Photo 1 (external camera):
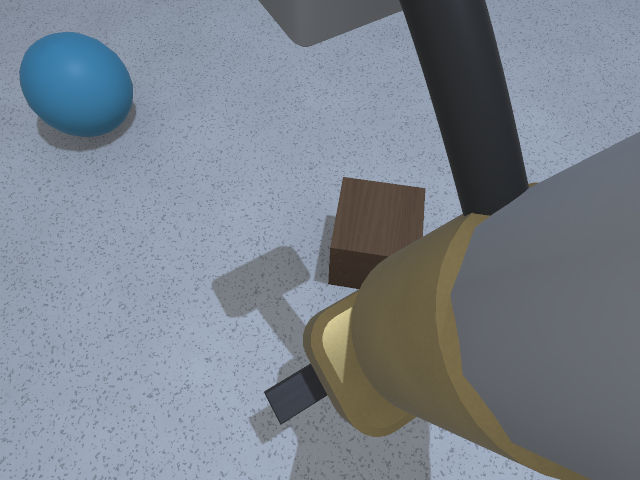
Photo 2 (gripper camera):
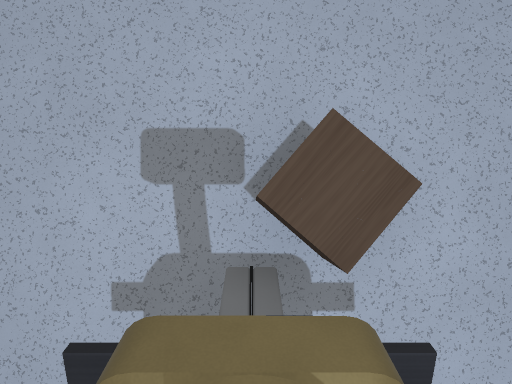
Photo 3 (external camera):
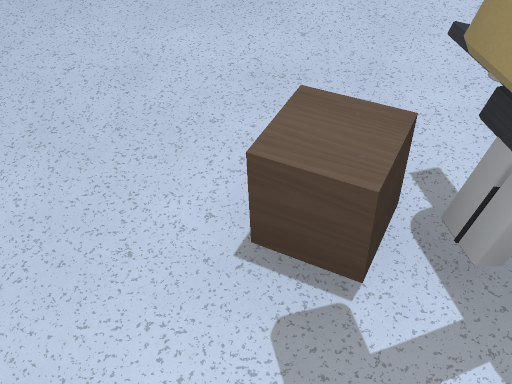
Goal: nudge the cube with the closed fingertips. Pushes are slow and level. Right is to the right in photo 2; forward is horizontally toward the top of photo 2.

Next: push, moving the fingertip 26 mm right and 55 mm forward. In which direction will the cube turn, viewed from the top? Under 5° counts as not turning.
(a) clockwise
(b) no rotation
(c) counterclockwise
a
